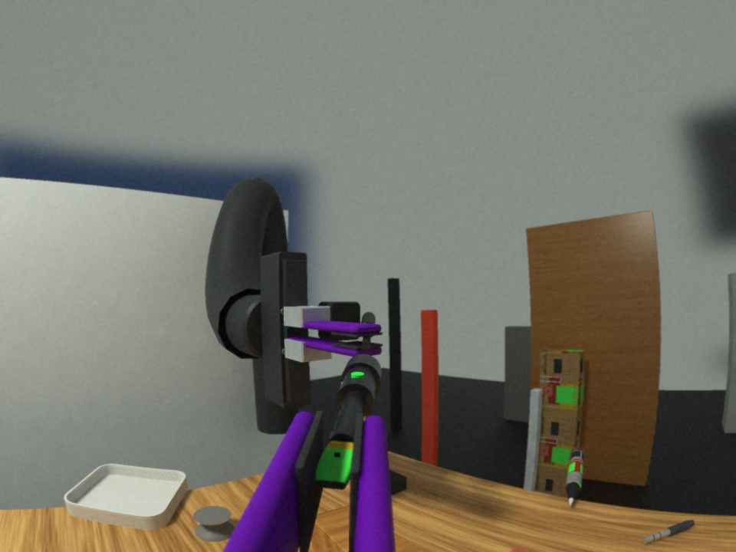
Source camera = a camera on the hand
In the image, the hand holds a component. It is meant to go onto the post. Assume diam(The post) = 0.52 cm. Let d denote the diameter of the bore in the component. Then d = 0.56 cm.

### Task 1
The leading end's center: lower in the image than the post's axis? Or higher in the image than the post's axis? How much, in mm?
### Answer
Higher, 1.8 mm

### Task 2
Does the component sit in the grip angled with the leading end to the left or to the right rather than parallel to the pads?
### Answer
Right

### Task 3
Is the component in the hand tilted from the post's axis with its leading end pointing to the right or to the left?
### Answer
Right

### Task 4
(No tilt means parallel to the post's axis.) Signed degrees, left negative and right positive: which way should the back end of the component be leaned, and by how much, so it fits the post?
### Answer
+3°

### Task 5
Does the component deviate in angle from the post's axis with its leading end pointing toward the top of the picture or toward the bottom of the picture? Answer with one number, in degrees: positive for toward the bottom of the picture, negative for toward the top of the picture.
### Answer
0
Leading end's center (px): (363, 371)
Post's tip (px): (365, 346)
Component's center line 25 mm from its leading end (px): (358, 388)
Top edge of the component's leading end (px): (363, 353)
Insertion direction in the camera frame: [0.01, -0.02, 1.00]
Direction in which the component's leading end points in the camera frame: [0.06, -0.01, 1.00]

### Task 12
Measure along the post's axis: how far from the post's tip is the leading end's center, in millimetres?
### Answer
Can't tell exactly when looking along the axis: roughly 48 to 72 mm. A side view would help.
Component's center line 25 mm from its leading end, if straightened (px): (361, 388)
